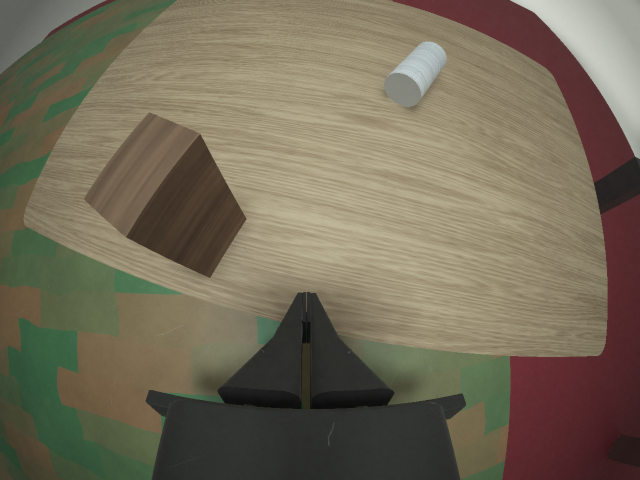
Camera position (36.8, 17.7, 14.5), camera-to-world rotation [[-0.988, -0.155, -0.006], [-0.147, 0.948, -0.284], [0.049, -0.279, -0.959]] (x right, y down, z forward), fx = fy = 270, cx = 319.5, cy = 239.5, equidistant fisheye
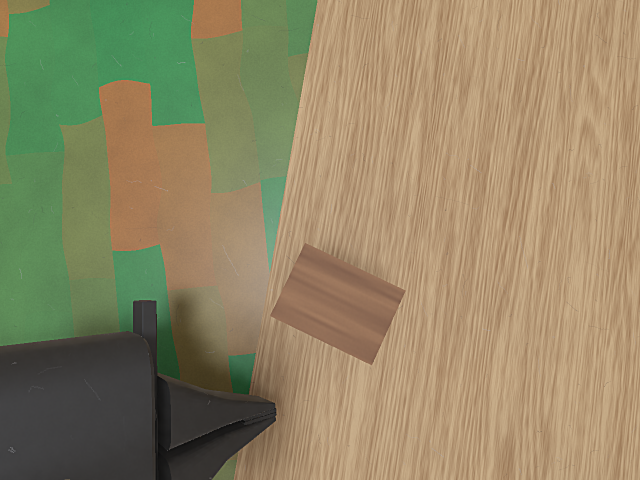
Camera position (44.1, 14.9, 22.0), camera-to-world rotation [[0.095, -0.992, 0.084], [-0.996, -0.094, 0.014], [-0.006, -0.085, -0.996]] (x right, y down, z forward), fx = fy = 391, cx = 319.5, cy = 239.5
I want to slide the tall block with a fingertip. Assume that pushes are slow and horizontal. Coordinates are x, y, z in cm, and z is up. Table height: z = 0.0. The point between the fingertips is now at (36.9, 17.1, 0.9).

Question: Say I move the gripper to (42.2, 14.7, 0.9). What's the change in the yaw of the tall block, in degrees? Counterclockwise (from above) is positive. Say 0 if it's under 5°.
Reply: 0

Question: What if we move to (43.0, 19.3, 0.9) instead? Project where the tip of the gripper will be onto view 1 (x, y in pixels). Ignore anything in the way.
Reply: (185, 322)
